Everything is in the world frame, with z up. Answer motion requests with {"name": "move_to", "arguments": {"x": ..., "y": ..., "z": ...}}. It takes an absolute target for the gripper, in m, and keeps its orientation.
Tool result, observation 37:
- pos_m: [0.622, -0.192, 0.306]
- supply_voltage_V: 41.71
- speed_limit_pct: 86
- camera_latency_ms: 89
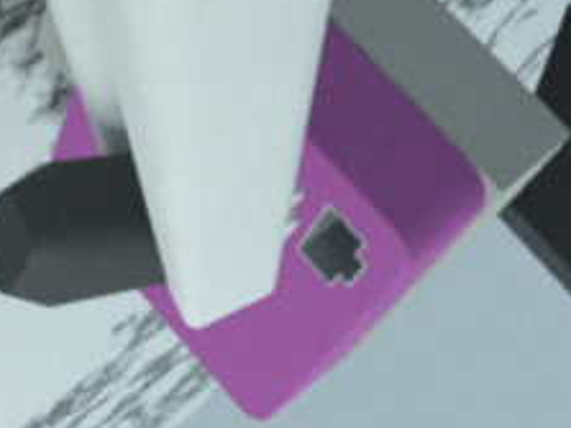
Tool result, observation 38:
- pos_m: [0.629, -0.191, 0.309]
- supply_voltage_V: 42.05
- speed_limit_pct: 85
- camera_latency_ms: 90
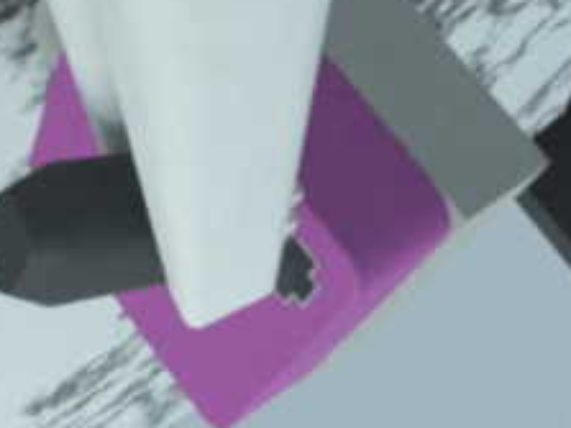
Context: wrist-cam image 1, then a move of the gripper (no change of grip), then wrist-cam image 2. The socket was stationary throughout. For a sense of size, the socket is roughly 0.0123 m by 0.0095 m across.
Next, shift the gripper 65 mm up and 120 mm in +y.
{"name": "move_to", "arguments": {"x": 0.629, "y": -0.071, "z": 0.374}}
